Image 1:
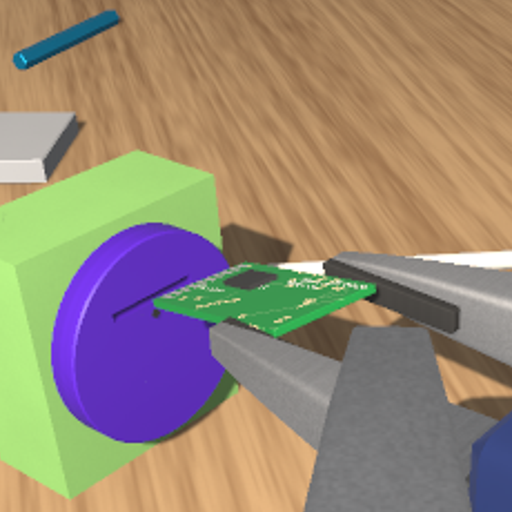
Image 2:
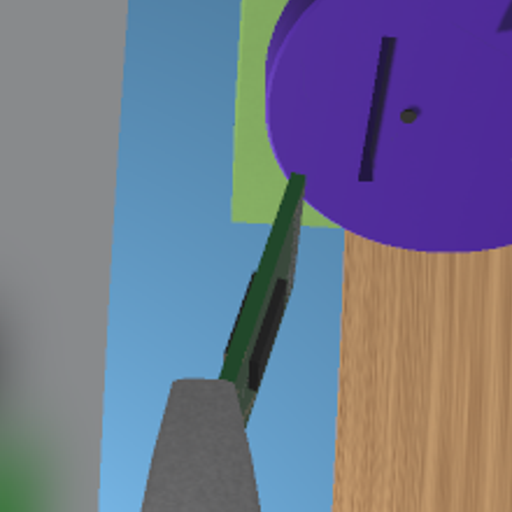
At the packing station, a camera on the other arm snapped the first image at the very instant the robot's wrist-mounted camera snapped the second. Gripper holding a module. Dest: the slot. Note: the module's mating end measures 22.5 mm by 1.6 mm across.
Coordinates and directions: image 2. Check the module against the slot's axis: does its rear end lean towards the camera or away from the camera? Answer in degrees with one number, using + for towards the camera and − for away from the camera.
-10

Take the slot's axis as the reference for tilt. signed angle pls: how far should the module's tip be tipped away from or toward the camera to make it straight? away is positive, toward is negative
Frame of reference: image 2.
+10°

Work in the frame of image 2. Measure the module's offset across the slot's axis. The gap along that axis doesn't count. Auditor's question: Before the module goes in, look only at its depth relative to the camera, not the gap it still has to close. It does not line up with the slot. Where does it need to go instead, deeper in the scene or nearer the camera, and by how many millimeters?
Nearer the camera, 0.8 mm

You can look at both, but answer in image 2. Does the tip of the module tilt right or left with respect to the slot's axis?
Right

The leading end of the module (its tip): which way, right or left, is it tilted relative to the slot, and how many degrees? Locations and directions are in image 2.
Right, 17°

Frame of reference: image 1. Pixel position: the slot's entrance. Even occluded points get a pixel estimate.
(152, 297)

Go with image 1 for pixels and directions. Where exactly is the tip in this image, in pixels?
(200, 283)

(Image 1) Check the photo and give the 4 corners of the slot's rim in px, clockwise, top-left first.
(112, 314), (189, 274), (190, 282), (113, 323)

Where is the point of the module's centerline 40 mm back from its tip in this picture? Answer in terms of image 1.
(310, 307)

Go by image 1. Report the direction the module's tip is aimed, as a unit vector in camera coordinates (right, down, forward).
[-0.61, -0.23, 0.76]

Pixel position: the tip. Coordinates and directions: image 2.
(293, 232)

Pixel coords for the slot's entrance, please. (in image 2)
(377, 113)

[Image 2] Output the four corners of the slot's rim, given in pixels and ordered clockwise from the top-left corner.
(382, 36), (399, 37), (373, 181), (357, 180)

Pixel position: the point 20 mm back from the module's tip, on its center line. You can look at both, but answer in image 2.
(239, 388)

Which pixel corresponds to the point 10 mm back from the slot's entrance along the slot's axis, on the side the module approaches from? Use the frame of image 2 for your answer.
(384, 166)

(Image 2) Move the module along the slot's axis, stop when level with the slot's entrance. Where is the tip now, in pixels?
(290, 123)

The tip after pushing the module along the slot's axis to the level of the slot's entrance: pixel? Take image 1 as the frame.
(136, 258)

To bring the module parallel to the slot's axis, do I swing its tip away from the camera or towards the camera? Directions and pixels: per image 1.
Towards

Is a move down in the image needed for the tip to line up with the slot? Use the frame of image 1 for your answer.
Yes

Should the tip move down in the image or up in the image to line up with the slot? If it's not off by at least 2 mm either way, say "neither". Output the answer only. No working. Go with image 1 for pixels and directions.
Down
